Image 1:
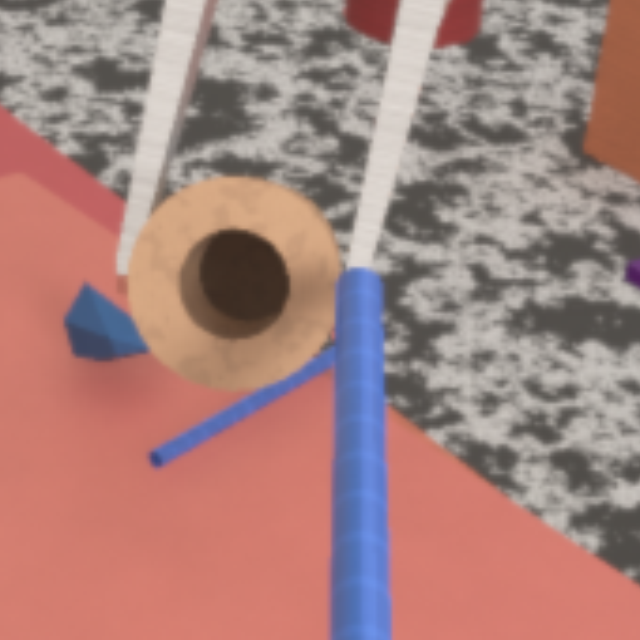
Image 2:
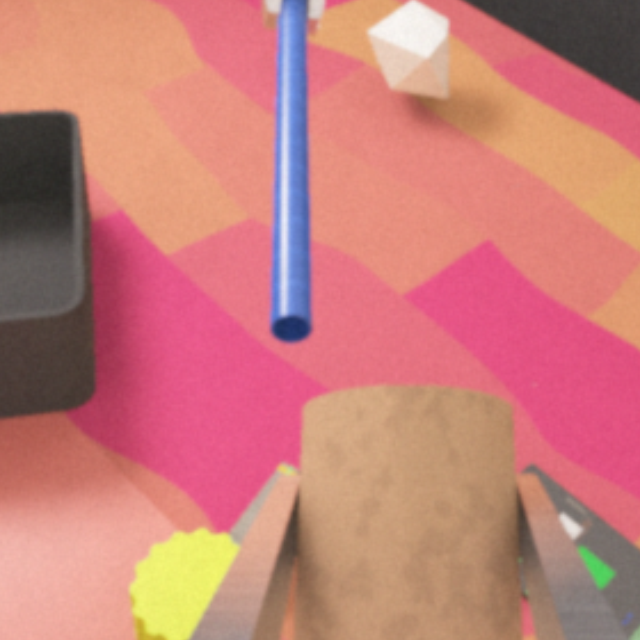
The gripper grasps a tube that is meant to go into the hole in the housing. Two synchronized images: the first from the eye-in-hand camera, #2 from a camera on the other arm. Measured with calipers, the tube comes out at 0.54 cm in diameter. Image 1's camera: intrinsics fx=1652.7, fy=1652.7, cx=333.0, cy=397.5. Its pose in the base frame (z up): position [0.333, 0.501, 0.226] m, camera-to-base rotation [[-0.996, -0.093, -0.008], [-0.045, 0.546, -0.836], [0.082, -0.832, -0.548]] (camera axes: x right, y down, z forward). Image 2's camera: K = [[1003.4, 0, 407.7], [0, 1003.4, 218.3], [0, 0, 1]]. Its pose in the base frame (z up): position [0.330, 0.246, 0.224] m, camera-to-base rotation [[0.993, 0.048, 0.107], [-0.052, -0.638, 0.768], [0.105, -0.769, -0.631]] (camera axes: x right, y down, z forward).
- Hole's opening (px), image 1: (234, 284)
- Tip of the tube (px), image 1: (358, 287)
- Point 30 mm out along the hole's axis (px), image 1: (215, 300)
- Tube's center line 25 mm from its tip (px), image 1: (359, 407)
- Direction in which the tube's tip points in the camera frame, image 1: [0.01, -0.55, 0.83]
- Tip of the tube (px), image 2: (291, 329)
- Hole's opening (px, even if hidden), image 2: (408, 411)
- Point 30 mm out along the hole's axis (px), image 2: (408, 194)
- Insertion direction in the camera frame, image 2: [0.00, 0.91, -0.41]
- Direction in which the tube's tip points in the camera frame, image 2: [0.09, 0.64, -0.77]
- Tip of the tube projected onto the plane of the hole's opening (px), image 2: (287, 405)
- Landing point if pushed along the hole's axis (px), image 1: (357, 282)
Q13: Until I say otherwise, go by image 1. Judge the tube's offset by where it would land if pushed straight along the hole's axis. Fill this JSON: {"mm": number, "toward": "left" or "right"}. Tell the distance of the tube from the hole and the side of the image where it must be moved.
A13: {"mm": 15, "toward": "left"}
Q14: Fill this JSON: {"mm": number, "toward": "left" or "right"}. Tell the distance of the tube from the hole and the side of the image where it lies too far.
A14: {"mm": 15, "toward": "right"}
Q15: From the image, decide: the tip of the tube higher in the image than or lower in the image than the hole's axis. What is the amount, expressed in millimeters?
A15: 0 mm
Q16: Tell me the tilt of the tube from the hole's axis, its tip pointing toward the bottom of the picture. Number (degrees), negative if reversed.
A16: -26
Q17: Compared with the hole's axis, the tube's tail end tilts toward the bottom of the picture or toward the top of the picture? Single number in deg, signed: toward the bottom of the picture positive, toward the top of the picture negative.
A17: +26
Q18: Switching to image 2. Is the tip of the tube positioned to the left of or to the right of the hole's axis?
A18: Left
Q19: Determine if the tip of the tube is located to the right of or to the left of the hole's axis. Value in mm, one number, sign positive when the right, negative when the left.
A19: -15
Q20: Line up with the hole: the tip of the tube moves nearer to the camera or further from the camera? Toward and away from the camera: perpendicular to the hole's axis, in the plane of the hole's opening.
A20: Further
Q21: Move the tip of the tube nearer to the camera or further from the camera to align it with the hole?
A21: Further
